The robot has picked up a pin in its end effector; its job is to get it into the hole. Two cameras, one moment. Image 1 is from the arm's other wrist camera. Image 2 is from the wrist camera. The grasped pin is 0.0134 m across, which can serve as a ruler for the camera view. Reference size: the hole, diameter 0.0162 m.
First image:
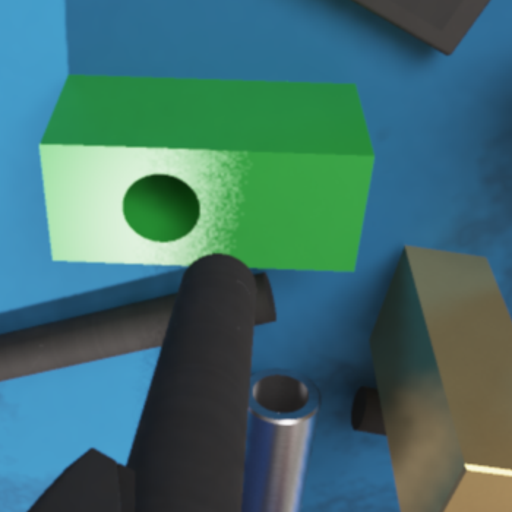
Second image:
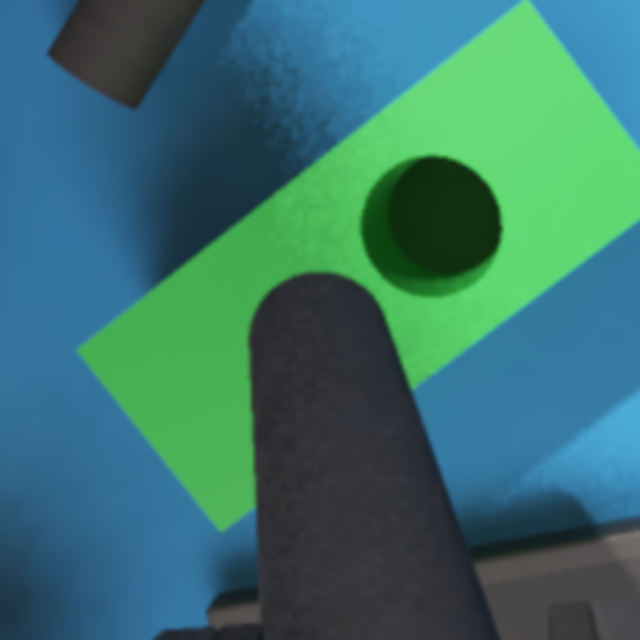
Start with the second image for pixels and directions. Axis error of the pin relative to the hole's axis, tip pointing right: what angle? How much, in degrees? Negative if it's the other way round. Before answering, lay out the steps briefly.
Tip at (319, 339)
50 mm back along its center line: (362, 562)
If it were straight, that would be at (205, 442)
The difference has a component of 150.9 px right
At about 15.65 px/mm, that's 150.9 / 15.65 = 9.6 mm
Its tail end leans asin(9.6 / 50) = 11° that way, so its tip points left
Answer: -11
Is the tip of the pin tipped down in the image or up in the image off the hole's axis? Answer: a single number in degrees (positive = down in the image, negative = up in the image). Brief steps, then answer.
Tip at (319, 339)
50 mm back along its center line: (362, 562)
If it were straight, that would be at (205, 442)
The difference has a component of 123.9 px down in the image
At about 15.37 px/mm, that's 123.9 / 15.37 = 8.1 mm
Its tail end leans asin(8.1 / 50) = 9° that way, so its tip points up in the image
Answer: -9
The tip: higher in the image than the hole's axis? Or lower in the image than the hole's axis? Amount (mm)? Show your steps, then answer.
Tip at (319, 339), hole at (431, 226)
Gap along the axis ≈ 29.7 mm
Pushed straight in, it lands at (356, 305)
Its miss has a component of 78.7 px down in the image
Scale that way ≈ 8.82 px/mm
Offset = 78.7 / 8.82 = 8.9 mm
Answer: 8.9 mm lower
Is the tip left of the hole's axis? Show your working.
Tip at (319, 339), hole at (431, 226)
Gap along the axis ≈ 29.7 mm
Pushed straight in, it lands at (356, 305)
Its miss has a component of 75.8 px left
Scale that way ≈ 8.8 px/mm
Offset = 75.8 / 8.8 = 8.6 mm
Answer: Yes
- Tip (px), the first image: (218, 289)
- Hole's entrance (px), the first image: (161, 209)
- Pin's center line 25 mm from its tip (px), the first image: (206, 351)
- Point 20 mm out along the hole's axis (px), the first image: (153, 264)
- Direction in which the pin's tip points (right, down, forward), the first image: [0.10, -0.45, 0.89]
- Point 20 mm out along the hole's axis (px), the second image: (417, 238)
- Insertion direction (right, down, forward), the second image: [0.04, -0.14, 0.99]
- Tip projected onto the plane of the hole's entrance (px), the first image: (221, 203)
